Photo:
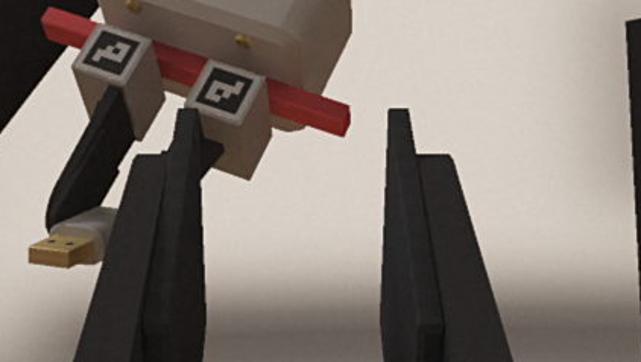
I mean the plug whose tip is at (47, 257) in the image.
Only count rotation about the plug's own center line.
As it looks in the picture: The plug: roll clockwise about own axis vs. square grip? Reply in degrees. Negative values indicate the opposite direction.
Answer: -14.9
